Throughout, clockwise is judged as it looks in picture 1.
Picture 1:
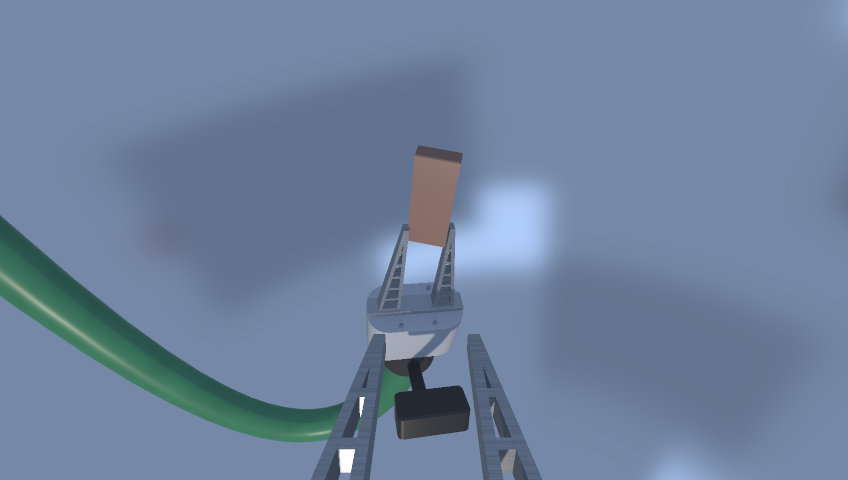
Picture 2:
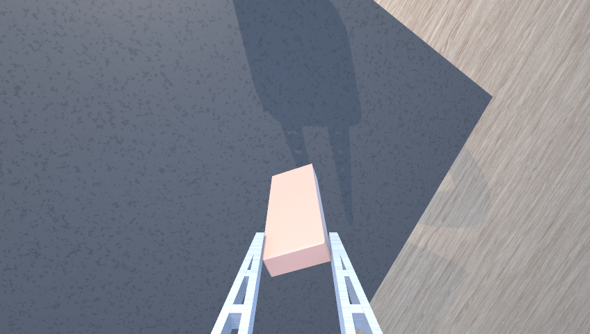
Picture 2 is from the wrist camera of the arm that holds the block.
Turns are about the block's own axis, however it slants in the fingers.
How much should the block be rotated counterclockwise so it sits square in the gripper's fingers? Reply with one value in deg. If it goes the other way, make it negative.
19
